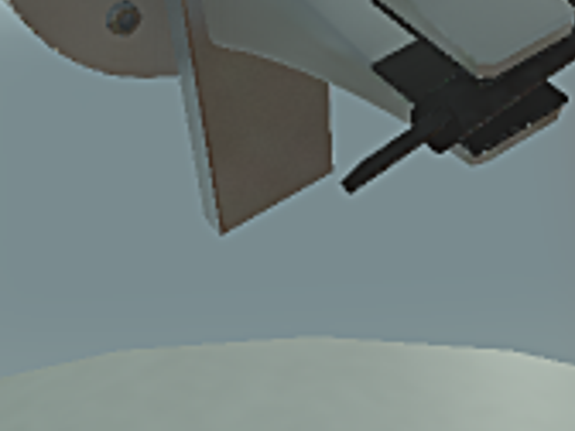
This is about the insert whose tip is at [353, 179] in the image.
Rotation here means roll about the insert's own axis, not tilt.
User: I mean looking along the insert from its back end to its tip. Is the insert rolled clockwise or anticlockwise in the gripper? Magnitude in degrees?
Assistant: anticlockwise, 31°
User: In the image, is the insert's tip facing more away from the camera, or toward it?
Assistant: toward
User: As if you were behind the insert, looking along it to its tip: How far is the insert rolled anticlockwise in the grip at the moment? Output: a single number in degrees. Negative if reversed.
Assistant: 31
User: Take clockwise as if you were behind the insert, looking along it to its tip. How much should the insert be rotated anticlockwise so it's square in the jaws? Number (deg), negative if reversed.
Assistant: -31
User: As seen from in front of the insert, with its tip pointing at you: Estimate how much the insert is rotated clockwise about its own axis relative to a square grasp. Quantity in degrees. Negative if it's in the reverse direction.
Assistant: 31
